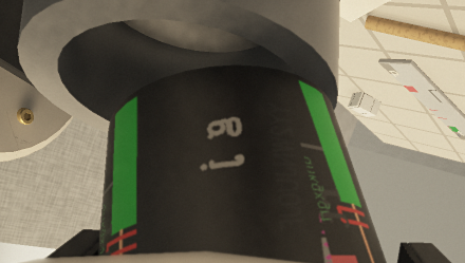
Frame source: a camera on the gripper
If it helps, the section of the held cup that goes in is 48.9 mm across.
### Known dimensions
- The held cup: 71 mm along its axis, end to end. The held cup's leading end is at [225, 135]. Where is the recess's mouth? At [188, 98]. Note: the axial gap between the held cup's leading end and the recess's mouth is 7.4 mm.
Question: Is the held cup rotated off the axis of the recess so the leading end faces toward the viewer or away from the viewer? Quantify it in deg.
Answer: away, 6 degrees
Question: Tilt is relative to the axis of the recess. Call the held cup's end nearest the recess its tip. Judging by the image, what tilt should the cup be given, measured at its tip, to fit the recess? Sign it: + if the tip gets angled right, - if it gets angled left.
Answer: 10°
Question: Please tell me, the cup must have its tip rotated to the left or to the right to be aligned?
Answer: To the right.
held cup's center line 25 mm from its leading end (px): [239, 242]
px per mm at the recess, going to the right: 4.6
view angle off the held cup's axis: 62 degrees
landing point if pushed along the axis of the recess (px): [226, 103]
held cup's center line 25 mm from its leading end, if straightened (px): [218, 244]
